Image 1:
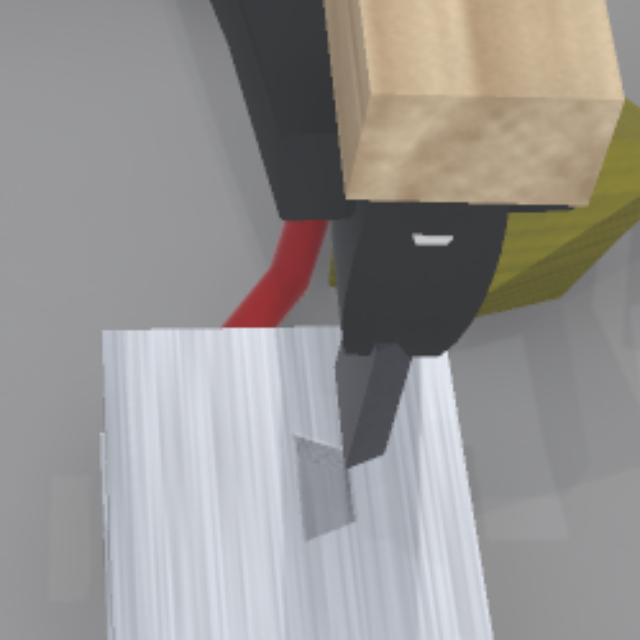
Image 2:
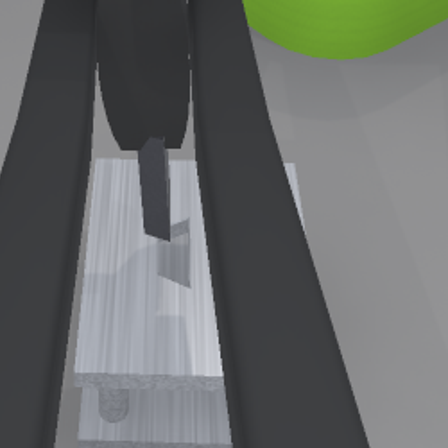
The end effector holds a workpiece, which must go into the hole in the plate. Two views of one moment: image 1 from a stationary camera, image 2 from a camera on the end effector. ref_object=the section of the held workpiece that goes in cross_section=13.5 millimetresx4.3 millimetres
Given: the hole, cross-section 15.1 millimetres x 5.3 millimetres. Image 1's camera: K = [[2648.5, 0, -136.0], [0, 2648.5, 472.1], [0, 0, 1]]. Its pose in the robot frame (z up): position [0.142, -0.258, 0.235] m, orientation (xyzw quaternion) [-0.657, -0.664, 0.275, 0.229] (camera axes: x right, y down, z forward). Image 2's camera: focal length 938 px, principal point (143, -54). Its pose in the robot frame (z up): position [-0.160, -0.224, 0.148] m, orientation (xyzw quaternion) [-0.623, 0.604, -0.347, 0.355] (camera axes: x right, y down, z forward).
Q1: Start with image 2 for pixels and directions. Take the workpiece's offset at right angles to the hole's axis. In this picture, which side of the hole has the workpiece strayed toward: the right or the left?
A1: It has strayed toward the left.
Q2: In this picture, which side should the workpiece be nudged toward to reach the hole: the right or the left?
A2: It should be nudged toward the right.
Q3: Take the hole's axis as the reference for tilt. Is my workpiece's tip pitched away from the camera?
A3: No.
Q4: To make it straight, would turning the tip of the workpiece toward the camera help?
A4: No
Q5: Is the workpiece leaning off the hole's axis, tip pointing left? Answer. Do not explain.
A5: No
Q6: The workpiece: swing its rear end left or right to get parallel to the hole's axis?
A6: Right
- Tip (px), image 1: (359, 420)
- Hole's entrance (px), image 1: (325, 485)
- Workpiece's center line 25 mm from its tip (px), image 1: (401, 265)
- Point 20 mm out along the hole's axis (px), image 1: (340, 354)
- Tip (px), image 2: (157, 215)
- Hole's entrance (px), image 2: (173, 250)
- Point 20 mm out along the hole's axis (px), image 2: (176, 164)
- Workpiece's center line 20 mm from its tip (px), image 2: (150, 115)
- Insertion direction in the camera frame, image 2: [0.00, 0.86, 0.51]
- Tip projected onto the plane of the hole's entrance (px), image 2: (157, 253)
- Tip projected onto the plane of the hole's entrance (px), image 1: (352, 479)
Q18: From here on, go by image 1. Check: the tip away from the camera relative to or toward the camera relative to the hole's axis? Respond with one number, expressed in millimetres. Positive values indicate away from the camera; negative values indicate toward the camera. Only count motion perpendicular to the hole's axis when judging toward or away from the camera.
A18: +1.2
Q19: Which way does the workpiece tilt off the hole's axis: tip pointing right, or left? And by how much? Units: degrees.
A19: 5 degrees left
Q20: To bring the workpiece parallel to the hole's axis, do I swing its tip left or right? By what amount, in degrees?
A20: 5 degrees right
